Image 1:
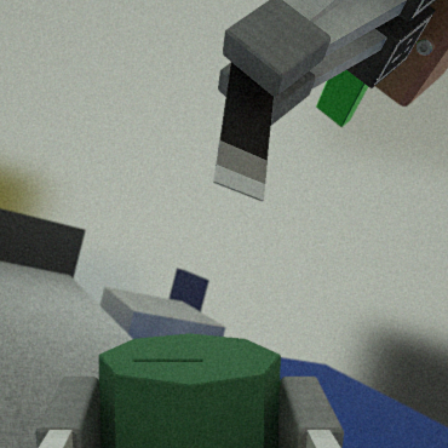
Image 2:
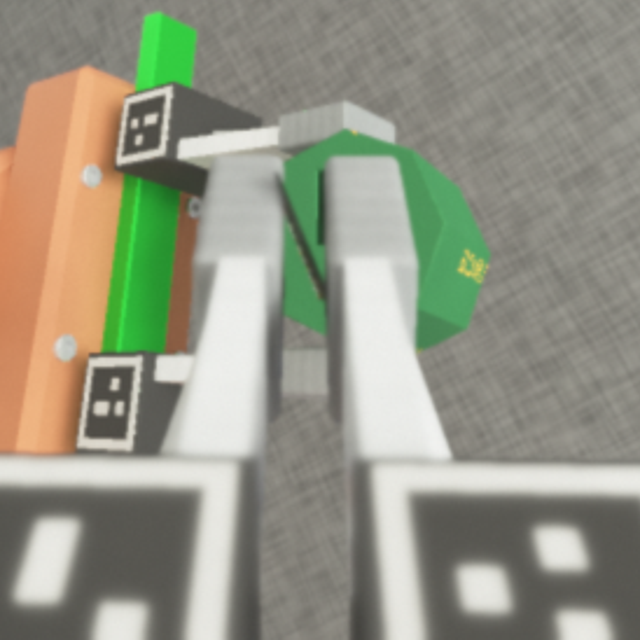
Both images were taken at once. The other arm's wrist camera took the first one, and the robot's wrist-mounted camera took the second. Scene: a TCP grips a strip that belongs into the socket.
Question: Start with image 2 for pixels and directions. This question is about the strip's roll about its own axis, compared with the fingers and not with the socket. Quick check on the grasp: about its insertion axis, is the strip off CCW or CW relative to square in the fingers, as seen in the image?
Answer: CCW
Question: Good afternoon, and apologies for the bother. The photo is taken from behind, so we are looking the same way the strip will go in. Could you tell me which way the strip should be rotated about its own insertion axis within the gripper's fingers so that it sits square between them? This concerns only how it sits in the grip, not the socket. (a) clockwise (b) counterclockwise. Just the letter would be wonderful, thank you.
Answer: a
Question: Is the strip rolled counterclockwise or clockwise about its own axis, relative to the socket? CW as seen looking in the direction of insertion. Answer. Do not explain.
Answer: counterclockwise
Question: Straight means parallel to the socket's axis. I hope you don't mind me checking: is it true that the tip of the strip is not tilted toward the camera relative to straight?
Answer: Yes
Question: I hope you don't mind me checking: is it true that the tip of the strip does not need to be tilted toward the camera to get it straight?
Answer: No
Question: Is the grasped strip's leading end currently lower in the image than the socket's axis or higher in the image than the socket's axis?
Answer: lower
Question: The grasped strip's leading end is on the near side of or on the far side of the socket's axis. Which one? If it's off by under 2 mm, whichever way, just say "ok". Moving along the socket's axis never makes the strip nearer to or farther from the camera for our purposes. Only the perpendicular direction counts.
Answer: near side
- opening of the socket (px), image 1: (167, 360)
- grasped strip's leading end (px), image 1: (239, 191)
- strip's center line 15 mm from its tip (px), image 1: (246, 132)
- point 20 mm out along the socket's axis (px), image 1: (167, 252)
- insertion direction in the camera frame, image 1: [0.00, 1.00, 0.08]
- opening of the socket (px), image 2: (320, 207)
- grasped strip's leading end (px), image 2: (302, 254)
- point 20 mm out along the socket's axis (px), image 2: (265, 177)
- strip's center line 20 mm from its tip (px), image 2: (302, 246)
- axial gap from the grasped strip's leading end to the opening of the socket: 3.19 cm
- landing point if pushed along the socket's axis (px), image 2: (391, 292)
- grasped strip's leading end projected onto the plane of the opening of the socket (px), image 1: (237, 343)
